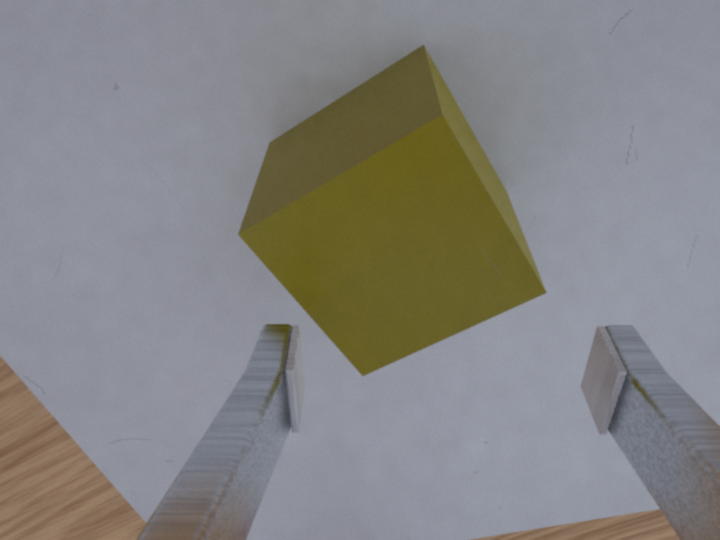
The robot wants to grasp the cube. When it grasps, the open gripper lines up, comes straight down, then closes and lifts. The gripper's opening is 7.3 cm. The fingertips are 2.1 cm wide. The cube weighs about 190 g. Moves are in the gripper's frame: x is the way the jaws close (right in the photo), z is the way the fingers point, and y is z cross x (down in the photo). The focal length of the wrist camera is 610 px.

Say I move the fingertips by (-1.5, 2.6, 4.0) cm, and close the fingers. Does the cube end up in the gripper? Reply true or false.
false
